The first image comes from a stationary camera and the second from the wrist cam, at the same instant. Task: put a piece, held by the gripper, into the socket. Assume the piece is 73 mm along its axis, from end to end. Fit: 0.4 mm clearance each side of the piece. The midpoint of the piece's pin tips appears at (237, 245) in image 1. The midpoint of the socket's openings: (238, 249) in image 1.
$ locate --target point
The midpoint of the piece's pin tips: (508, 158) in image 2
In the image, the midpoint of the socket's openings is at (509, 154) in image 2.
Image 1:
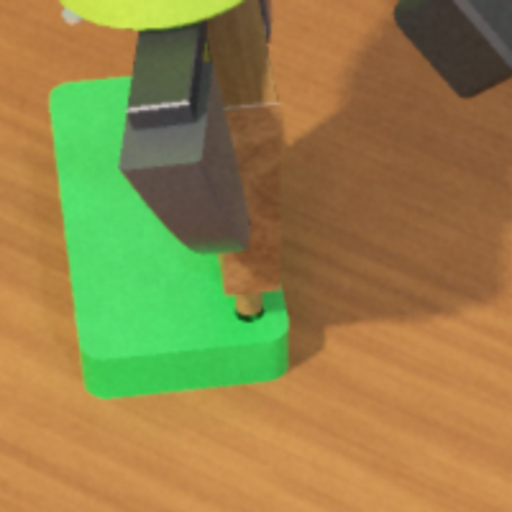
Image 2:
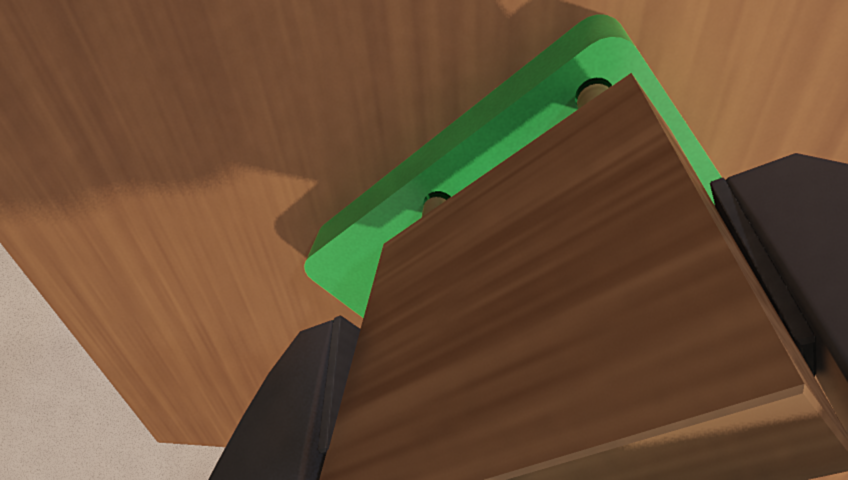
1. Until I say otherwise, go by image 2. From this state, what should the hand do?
It's lined up and straight, so guide it straight in.
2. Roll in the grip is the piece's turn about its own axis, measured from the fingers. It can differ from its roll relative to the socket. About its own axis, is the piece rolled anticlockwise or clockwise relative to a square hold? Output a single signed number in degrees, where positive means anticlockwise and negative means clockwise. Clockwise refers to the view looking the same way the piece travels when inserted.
12
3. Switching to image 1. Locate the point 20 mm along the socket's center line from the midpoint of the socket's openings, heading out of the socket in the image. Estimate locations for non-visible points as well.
(236, 191)
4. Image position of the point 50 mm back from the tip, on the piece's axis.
(234, 93)
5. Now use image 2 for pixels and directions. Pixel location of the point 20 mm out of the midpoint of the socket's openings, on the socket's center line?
(511, 208)
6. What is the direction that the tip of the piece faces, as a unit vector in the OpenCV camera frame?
[0.11, -0.63, 0.77]
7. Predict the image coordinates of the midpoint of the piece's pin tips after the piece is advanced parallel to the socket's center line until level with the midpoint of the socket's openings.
(508, 155)
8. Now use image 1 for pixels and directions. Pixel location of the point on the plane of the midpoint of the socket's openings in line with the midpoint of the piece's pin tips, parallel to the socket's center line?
(238, 249)
